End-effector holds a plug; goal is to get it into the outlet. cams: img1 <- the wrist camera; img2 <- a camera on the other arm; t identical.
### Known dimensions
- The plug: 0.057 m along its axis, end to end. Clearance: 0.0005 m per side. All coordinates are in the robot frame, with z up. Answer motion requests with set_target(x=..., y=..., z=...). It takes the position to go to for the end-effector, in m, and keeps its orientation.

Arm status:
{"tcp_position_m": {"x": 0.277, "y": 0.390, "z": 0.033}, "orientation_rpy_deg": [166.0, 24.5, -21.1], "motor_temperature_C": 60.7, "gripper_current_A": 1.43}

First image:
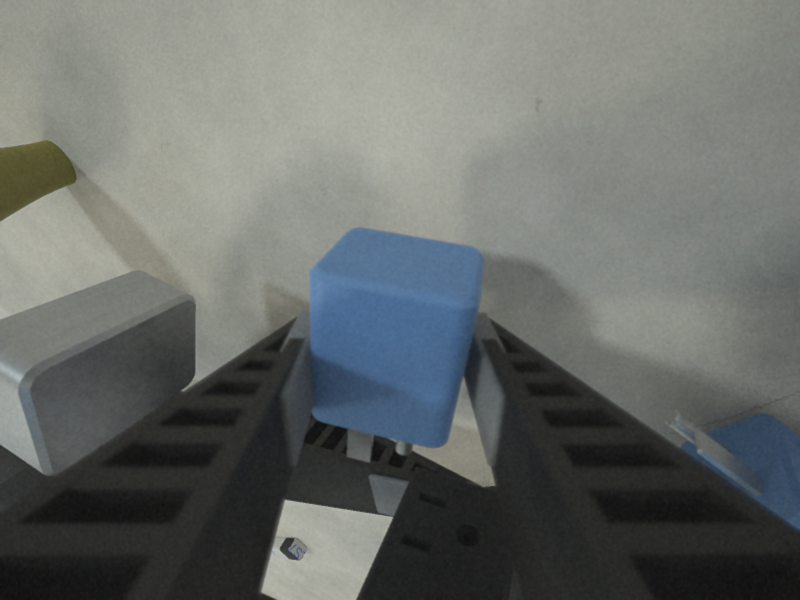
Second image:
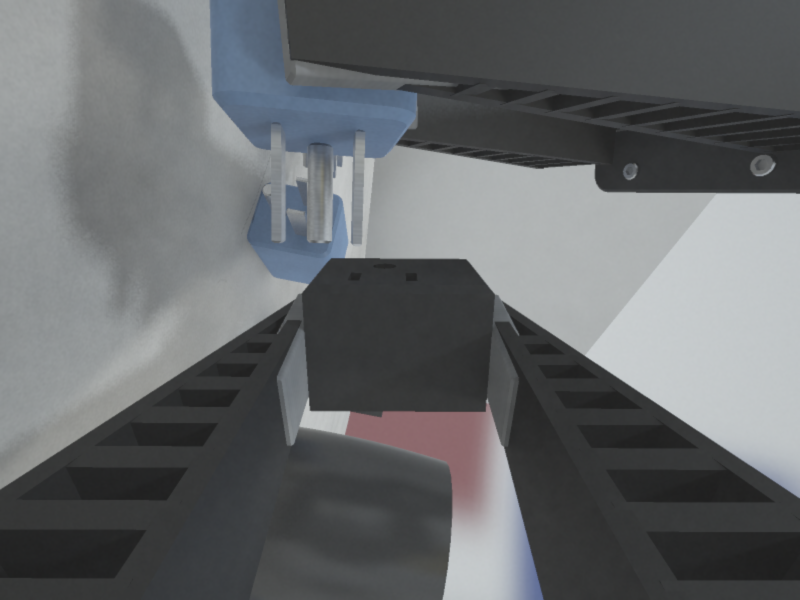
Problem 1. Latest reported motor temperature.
60.7 C
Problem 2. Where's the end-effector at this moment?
{"x": 0.277, "y": 0.390, "z": 0.033}
